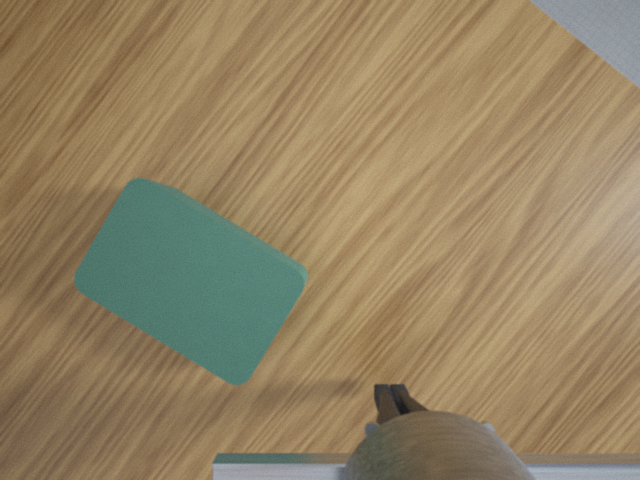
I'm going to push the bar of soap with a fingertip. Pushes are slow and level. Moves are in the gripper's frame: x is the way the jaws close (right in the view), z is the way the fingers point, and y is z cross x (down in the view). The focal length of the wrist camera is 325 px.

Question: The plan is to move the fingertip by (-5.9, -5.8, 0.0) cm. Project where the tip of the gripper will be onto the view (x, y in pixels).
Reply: (271, 279)

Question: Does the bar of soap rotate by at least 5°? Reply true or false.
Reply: true

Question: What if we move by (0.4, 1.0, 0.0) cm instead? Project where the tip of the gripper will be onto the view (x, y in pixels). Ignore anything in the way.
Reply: (398, 411)
